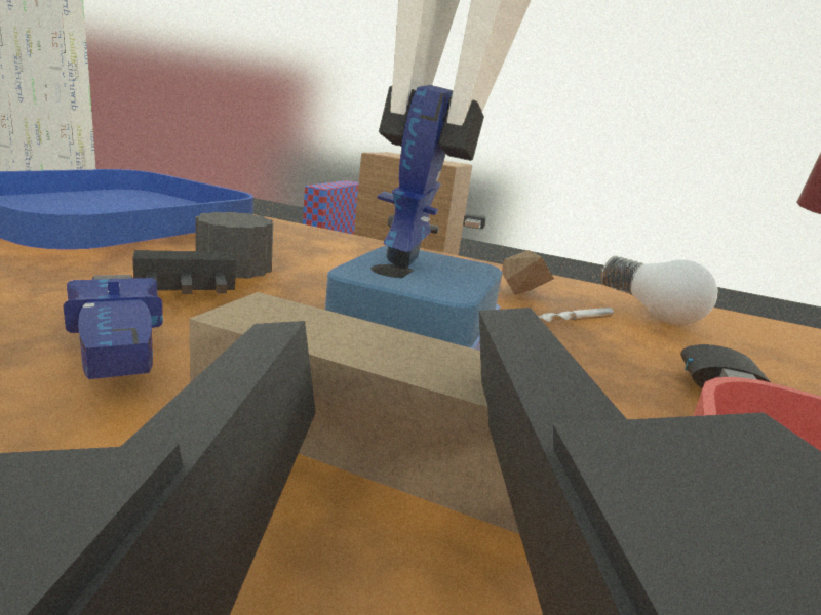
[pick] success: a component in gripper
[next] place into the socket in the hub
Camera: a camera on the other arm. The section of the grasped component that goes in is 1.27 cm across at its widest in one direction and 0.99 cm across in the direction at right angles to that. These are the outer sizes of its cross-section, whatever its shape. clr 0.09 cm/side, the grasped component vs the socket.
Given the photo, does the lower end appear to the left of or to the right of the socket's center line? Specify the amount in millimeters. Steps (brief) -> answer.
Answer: Lower end at (403, 259), socket at (394, 270)
Gap along the axis ≈ 1.2 mm
Pushed straight in, it lands at (403, 263)
Its miss has a component of 7.9 px to the right
Scale that way ≈ 2.91 px/mm
Offset = 7.9 / 2.91 = 2.7 mm
So: Right, 2.7 mm
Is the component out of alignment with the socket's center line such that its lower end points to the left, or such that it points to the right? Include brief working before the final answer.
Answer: Lower end at (403, 259)
50 mm back along its center line: (431, 113)
If it were straight, that would be at (422, 110)
The difference has a component of 9.7 px to the right
At about 3.18 px/mm, that's 9.7 / 3.18 = 3.1 mm
Its top leans asin(3.1 / 50) = 4° that way, so its lower end points to the left
So: Left
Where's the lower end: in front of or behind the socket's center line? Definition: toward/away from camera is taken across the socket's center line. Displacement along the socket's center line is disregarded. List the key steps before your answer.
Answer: Lower end at (403, 259), socket at (394, 270)
Gap along the axis ≈ 1.2 mm
Pushed straight in, it lands at (403, 263)
Its miss has a component of 8.6 px away from the viewer
Scale that way ≈ 0.76 px/mm
Offset = 8.6 / 0.76 = 11.3 mm
So: Behind
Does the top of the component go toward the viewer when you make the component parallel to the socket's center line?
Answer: No
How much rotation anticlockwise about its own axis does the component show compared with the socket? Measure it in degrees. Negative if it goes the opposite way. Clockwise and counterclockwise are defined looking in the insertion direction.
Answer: 0
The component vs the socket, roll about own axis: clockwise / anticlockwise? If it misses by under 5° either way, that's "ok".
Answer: ok
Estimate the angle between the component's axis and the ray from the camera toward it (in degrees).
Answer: 66°
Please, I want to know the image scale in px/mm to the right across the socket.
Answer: 3.0
